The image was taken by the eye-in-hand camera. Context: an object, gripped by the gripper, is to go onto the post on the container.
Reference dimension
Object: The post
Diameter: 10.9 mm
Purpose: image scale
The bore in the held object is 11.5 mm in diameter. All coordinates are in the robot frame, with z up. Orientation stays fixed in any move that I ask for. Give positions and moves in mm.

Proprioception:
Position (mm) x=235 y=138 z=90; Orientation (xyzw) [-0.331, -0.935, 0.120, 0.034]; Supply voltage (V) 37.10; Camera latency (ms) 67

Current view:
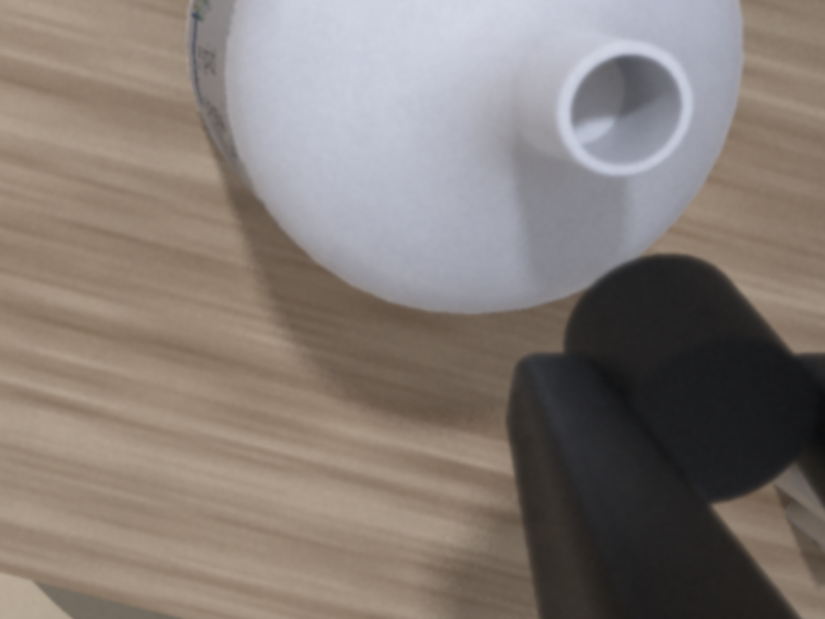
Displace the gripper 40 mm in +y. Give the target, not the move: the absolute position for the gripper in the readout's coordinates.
x=235 y=178 z=90
